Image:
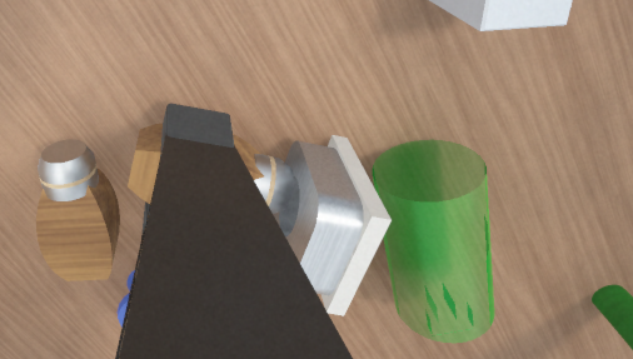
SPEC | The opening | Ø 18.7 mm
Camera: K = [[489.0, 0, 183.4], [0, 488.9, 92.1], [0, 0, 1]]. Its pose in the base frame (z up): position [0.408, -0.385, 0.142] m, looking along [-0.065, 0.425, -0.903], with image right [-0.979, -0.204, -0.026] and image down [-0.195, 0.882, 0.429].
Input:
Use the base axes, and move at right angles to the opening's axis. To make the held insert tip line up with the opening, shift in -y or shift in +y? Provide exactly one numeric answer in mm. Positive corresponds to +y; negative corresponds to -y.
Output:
1.4
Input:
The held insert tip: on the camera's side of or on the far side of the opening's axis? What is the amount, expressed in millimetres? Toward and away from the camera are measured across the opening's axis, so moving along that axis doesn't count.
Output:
Far side, 5.0 mm
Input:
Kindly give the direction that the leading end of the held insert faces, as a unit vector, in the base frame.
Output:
[-1.00, 0.02, 0.00]
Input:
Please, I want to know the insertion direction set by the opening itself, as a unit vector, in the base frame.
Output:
[-1.00, 0.00, 0.00]
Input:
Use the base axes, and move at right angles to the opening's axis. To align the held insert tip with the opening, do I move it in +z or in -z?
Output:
+z
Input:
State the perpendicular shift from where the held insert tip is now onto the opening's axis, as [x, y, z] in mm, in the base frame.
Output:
[0.0, 1.4, 7.1]
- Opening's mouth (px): [288, 206]
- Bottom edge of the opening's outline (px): [284, 236]
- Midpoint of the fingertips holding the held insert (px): [185, 161]
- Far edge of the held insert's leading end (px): [279, 187]
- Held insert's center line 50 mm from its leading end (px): [134, 157]
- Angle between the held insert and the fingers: 92°
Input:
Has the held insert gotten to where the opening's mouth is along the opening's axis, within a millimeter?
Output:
Yes
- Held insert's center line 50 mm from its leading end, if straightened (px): [133, 159]
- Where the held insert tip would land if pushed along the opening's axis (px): [286, 188]
